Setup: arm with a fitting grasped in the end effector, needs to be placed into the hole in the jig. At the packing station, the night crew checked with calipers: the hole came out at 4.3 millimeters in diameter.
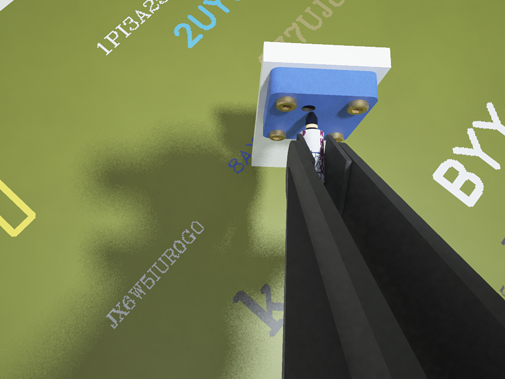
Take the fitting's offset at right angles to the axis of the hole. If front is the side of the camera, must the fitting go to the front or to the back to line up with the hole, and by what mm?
To the front, 2.8 mm.
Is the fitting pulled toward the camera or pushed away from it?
pushed
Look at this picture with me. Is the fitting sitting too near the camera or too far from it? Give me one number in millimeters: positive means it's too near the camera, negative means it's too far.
-2.8 mm
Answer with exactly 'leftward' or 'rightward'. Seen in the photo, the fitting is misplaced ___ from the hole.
rightward
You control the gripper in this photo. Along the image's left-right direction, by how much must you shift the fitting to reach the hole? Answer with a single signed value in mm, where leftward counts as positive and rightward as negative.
+1.0 mm
